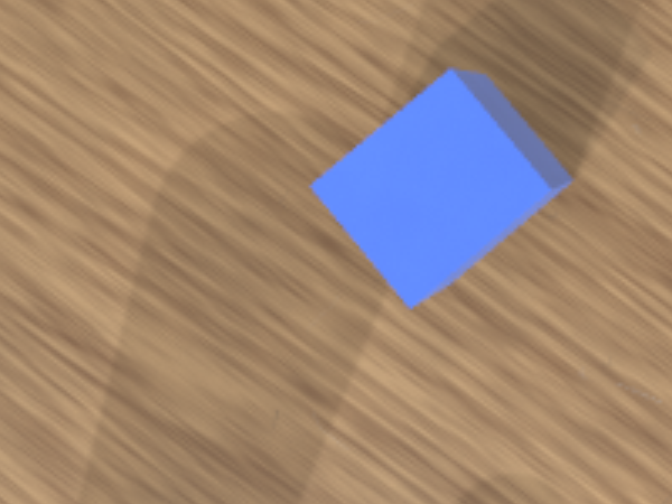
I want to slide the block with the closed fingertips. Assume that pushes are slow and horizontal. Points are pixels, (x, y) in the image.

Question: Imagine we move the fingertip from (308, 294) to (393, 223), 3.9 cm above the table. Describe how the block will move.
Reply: It slides along with almost no turn.
